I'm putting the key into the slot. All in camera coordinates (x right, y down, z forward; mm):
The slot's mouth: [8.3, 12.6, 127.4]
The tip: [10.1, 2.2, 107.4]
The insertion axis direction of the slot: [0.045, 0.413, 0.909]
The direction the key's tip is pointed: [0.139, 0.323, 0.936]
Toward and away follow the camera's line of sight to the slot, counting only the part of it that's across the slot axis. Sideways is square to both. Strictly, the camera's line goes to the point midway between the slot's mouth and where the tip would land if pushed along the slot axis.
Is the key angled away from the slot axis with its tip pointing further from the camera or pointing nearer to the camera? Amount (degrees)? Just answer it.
Further, 6°
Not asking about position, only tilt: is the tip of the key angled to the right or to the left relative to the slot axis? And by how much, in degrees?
Right, 5°
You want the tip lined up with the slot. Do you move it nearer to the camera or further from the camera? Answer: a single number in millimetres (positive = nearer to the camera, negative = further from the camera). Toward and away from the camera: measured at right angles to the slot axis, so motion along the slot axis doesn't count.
1.5
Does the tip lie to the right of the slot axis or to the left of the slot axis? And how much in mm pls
Right, 2.7 mm
